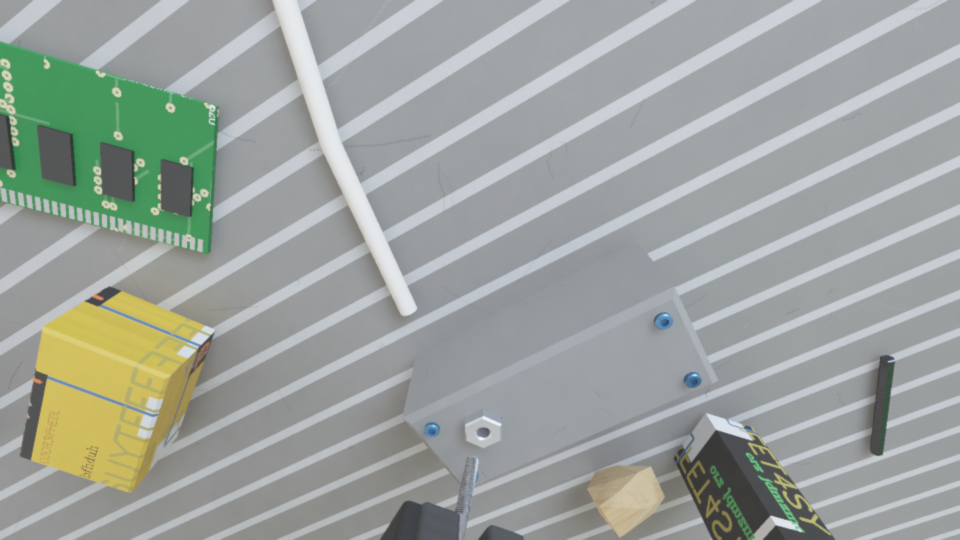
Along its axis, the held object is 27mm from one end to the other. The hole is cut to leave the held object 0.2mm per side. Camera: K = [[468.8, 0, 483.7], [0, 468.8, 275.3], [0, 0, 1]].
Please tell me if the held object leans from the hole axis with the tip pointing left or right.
right

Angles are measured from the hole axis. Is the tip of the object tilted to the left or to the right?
The tip is tilted to the right.

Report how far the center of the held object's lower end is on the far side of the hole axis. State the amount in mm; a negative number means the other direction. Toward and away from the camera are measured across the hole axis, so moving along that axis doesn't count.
0.0

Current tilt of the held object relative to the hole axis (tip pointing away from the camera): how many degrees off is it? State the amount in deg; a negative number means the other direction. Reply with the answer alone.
-2

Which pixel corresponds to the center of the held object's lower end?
[472, 460]

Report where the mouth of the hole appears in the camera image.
[483, 433]

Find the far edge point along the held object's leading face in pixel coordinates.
[472, 464]

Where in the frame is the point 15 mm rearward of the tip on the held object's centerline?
[460, 520]

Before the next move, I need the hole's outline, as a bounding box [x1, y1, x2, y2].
[476, 428, 490, 438]

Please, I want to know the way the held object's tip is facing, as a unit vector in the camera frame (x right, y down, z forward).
[0.14, -0.45, 0.88]

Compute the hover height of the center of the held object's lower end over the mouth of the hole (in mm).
8.3 mm

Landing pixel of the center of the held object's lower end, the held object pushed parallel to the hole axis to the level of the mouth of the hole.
[473, 433]
